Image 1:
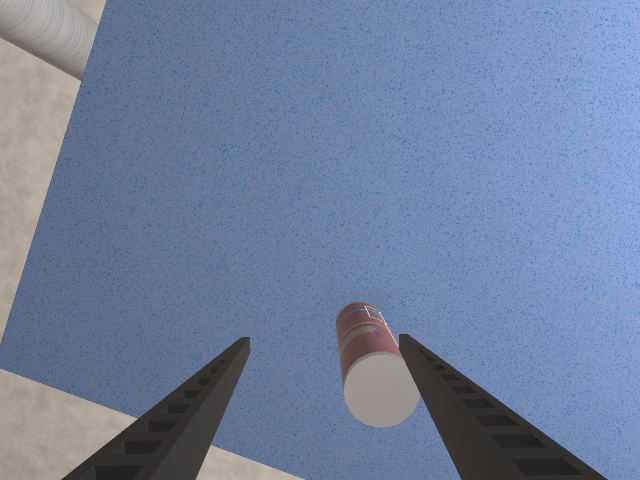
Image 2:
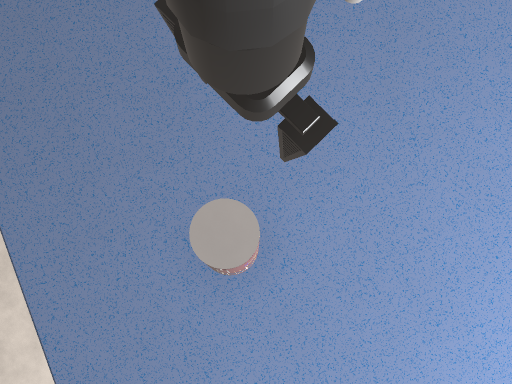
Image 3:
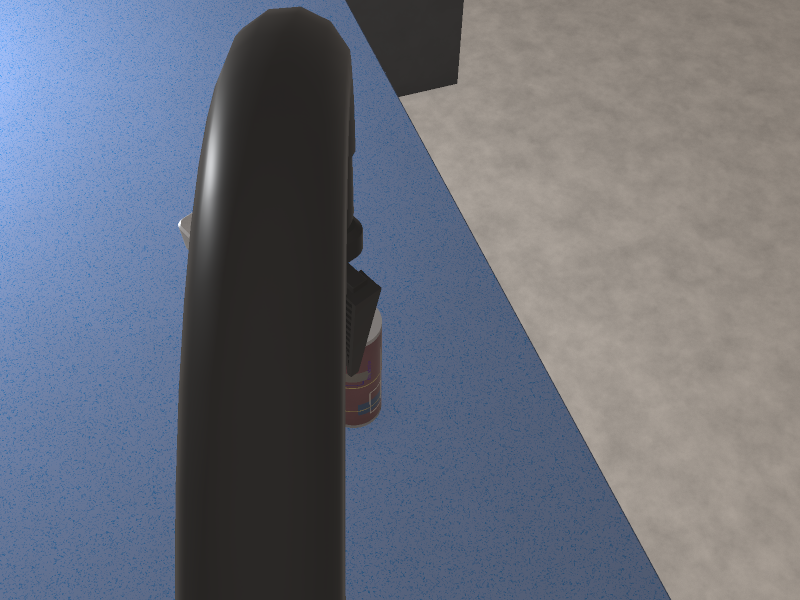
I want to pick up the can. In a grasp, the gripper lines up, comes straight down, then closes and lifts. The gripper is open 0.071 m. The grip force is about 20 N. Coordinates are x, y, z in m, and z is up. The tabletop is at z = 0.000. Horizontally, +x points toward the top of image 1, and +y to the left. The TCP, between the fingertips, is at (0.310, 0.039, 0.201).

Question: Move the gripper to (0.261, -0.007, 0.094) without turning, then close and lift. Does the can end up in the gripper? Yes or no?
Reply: Yes

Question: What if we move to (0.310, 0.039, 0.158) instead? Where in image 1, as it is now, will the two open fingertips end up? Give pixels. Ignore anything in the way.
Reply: (265, 316) and (382, 314)

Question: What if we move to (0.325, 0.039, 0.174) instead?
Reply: (260, 299) and (388, 296)
